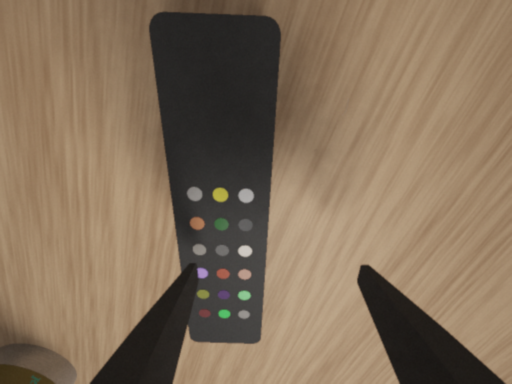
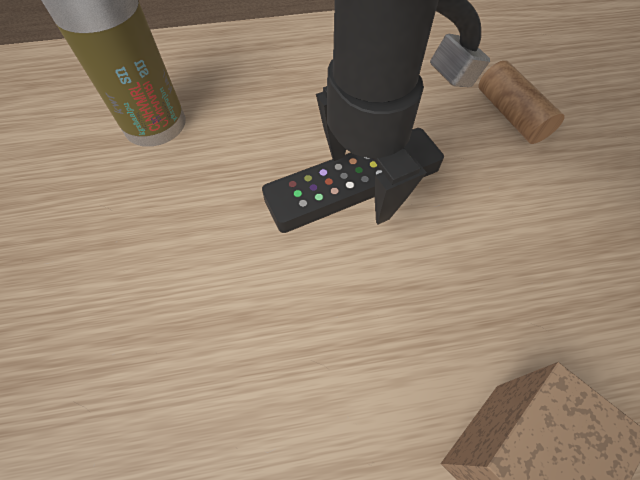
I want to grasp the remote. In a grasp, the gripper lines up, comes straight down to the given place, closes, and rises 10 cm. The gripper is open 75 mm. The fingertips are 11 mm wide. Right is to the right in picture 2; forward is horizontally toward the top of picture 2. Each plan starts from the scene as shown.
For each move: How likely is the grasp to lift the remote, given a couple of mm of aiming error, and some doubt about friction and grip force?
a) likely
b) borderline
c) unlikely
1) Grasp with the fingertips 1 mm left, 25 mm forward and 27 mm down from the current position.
a
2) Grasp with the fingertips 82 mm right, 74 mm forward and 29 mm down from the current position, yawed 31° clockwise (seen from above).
c
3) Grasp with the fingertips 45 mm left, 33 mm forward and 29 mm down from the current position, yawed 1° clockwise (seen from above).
c
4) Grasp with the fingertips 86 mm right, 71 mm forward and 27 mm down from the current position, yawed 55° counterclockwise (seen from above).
c
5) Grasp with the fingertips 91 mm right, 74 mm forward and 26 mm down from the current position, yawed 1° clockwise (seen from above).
c
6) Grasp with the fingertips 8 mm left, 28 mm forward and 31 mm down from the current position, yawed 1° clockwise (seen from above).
a
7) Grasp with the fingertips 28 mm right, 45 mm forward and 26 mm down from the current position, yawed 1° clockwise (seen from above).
a
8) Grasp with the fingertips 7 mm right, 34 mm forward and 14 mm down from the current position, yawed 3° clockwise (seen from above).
b
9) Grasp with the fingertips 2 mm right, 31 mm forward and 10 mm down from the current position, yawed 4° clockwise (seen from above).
c
